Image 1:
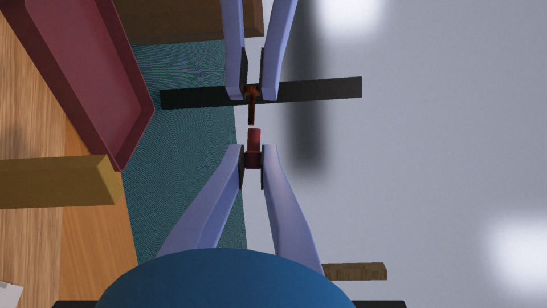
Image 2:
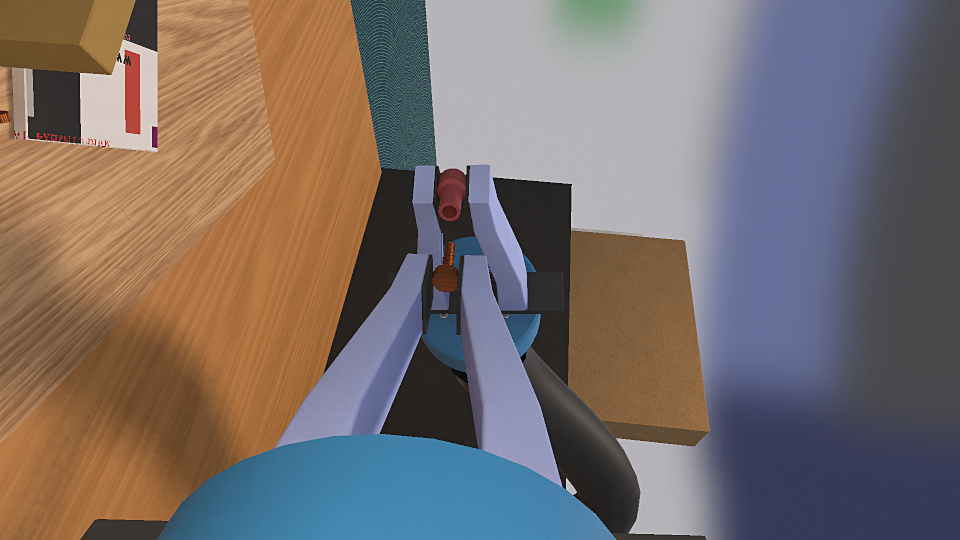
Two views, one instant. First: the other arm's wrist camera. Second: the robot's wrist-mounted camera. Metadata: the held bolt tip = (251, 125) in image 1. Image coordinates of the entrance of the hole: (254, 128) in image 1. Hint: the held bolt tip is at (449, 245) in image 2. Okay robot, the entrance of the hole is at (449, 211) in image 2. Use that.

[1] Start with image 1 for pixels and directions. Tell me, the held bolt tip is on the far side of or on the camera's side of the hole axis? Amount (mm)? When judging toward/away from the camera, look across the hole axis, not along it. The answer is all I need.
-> camera's side, 14 mm

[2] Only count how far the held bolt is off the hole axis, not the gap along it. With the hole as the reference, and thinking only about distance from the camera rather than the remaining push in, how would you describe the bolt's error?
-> Closer to the camera than the target
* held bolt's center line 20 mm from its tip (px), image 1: (252, 89)
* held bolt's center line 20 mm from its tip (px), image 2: (446, 279)
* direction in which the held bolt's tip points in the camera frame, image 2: [0.02, -0.61, 0.80]
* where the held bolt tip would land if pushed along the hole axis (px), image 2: (449, 245)
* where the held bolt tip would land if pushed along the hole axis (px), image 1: (251, 125)
